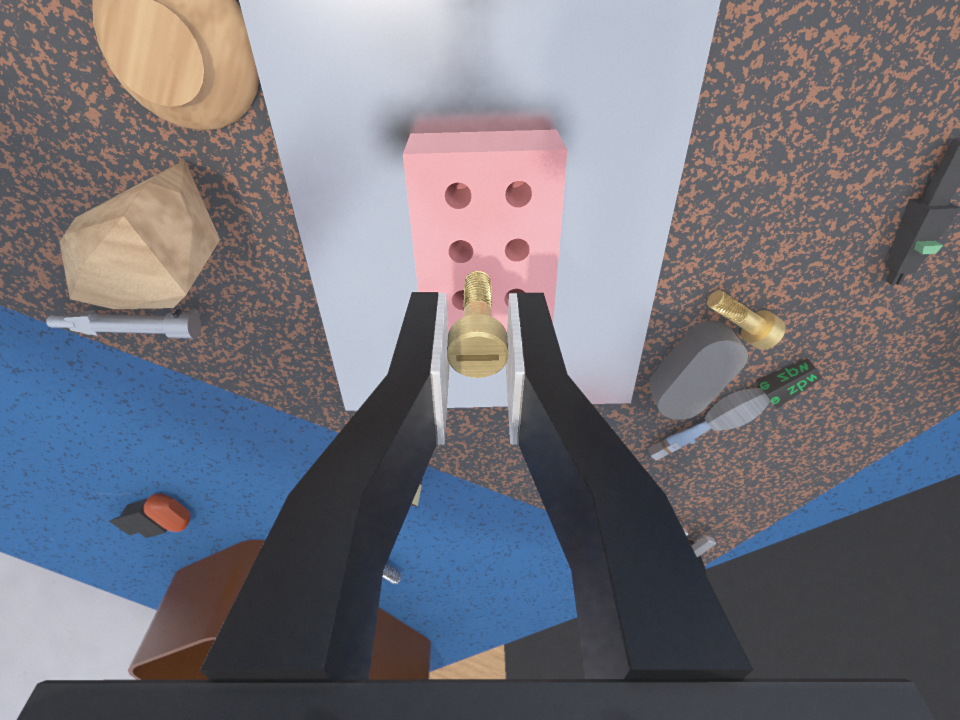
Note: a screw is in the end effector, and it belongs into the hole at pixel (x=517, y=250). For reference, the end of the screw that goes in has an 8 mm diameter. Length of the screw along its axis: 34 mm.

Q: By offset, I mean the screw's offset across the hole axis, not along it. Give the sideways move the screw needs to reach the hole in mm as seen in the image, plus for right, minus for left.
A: +13.1 mm
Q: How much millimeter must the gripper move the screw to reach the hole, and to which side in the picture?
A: 13.1 mm to the right
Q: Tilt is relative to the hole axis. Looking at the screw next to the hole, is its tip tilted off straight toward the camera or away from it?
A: Its tip is tilted off toward the camera.
